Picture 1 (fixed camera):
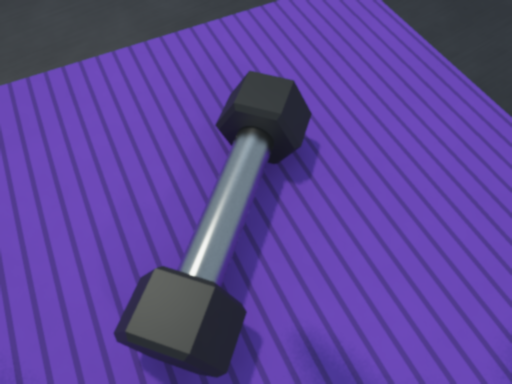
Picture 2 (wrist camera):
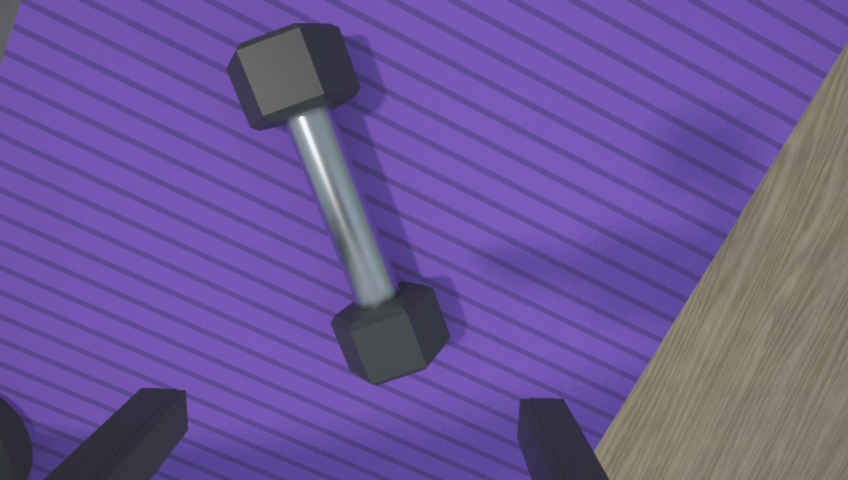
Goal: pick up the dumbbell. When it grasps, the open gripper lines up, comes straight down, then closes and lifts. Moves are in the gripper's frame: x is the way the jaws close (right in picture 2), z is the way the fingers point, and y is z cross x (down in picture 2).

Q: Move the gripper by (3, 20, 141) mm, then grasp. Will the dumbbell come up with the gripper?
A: No.
